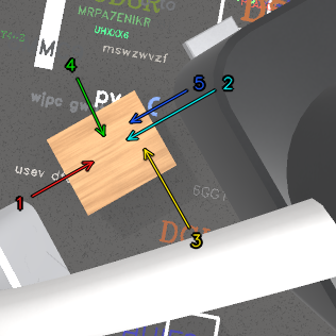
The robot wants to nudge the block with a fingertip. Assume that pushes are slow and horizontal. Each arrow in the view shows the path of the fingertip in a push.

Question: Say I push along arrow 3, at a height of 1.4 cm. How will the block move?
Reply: It slides, and turns counterclockwise by about 25° (seen from above).
